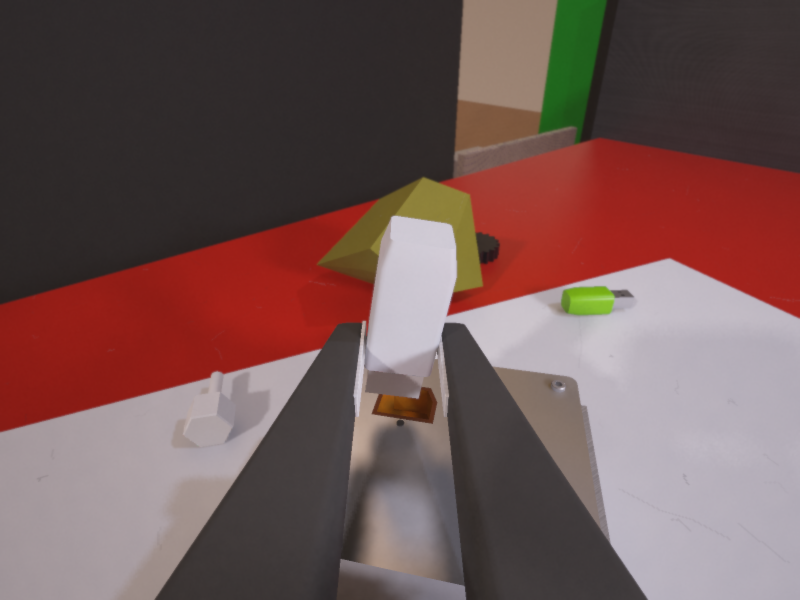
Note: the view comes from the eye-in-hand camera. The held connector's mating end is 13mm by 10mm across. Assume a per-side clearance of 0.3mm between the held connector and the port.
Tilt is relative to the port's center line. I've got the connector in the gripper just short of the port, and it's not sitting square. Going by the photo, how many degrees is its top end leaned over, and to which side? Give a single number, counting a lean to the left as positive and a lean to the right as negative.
-9.1°

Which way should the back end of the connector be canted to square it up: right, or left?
It should be canted left.

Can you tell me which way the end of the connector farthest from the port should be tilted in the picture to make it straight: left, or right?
Left

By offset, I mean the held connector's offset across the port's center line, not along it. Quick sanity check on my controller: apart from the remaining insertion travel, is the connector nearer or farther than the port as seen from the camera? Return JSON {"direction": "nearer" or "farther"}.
{"direction": "nearer"}

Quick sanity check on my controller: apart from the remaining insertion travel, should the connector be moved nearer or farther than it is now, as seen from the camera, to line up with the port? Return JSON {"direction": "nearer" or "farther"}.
{"direction": "farther"}

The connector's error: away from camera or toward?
Toward the camera.

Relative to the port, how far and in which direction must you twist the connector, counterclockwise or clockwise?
Twist it 12.1° clockwise.

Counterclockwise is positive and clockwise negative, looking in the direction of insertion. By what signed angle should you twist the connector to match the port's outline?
-12.1°

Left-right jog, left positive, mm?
-3.8 mm

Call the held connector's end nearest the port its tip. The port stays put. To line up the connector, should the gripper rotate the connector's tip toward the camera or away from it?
Rotate the tip 2.9° toward the camera.

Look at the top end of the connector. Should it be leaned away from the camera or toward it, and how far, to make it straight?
Away from the camera, 2.9 degrees

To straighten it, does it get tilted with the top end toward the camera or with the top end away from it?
Top away
